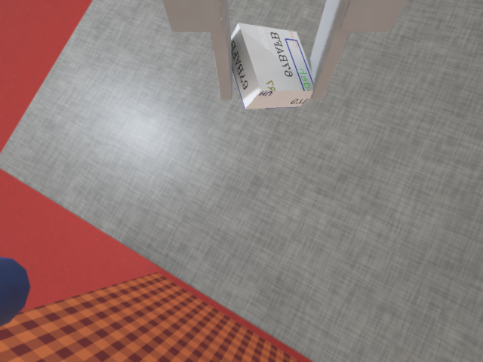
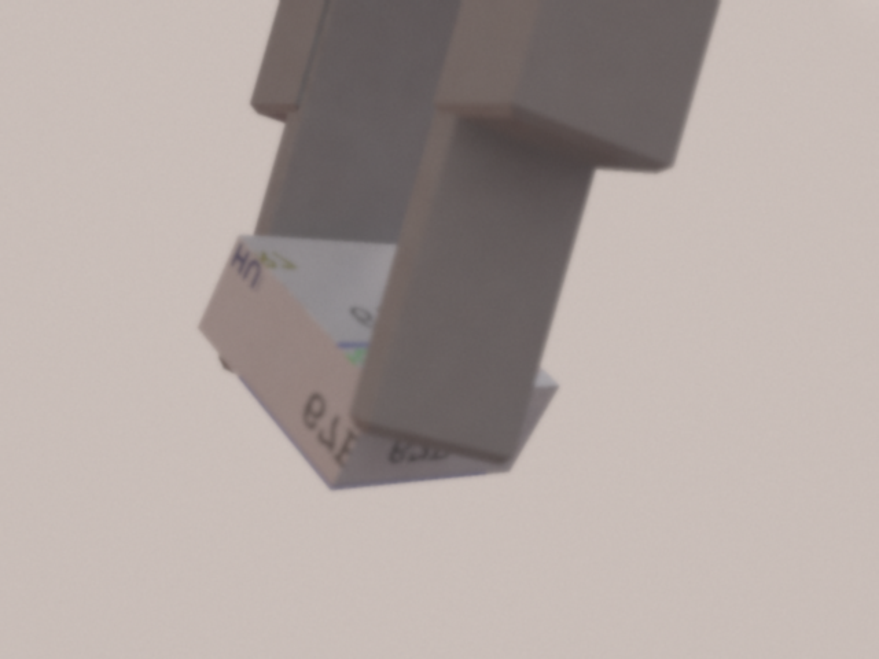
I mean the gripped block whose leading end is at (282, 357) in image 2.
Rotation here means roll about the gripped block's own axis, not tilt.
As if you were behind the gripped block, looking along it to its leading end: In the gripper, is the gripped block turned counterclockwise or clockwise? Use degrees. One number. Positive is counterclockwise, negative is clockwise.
28.0
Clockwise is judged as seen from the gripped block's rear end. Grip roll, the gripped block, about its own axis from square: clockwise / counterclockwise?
Counterclockwise
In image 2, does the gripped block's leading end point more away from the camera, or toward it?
Toward
